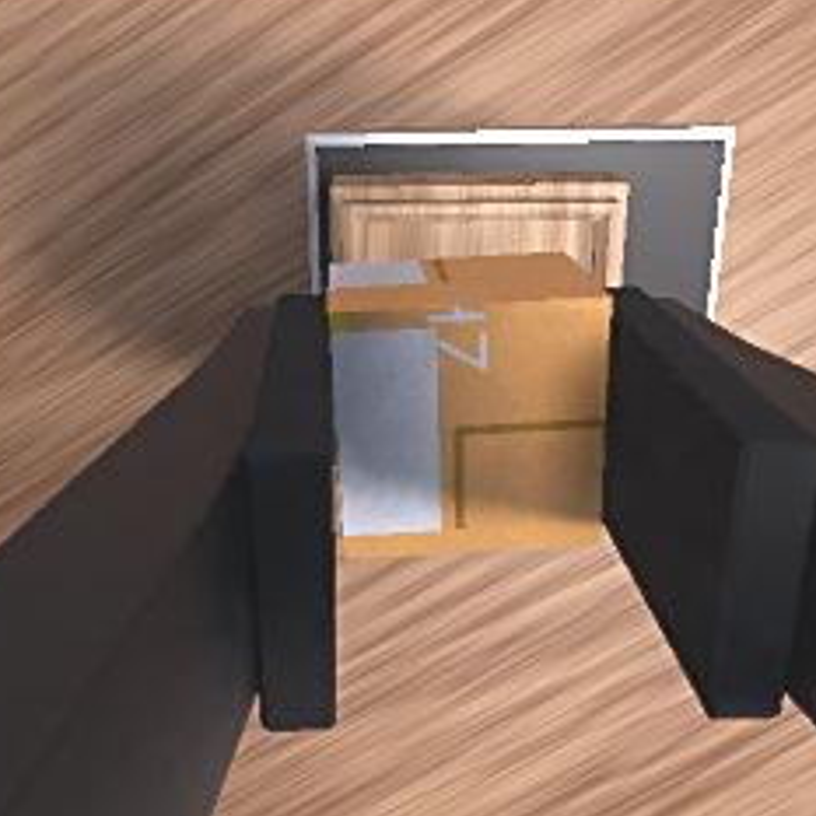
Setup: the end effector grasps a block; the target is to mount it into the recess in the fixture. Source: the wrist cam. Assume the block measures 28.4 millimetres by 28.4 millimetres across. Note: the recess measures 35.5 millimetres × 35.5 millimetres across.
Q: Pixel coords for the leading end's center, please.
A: x=448, y=368

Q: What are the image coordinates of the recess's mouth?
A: x=476, y=336

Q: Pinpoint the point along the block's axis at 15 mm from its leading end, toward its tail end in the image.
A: x=464, y=414

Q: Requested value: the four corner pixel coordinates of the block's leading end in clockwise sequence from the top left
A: x=328, y=264, x=564, y=250, x=559, y=464, x=341, y=476

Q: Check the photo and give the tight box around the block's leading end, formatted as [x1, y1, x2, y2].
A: [328, 250, 564, 476]

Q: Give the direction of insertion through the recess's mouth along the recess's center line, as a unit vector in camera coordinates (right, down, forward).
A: [0.06, -0.33, 0.94]

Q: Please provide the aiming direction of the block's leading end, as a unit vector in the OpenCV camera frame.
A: [-0.01, -0.34, 0.94]

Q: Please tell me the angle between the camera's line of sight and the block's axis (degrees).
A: 21 deg

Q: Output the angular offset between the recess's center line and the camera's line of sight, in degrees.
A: 18 deg

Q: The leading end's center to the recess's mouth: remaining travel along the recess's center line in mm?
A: 29.5 mm

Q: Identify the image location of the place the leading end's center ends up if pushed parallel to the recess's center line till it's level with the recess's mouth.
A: x=439, y=304

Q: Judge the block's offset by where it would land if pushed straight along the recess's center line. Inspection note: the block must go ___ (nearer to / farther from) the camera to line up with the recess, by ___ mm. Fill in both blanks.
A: Farther from, 6.3 mm

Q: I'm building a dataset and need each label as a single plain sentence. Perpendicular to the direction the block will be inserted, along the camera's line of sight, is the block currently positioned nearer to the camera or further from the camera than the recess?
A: It is positioned nearer to the camera.

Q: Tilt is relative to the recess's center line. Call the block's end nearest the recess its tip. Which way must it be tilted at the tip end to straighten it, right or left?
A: right

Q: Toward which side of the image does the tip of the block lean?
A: Left

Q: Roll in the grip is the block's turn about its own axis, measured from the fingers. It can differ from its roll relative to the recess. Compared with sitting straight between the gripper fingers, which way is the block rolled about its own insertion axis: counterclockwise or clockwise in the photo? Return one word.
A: counterclockwise

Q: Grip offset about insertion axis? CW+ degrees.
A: -2°

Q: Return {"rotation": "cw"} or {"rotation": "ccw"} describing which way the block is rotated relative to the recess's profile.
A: {"rotation": "ccw"}

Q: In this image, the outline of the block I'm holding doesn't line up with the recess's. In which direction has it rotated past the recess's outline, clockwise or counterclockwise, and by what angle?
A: Counterclockwise, 2°.
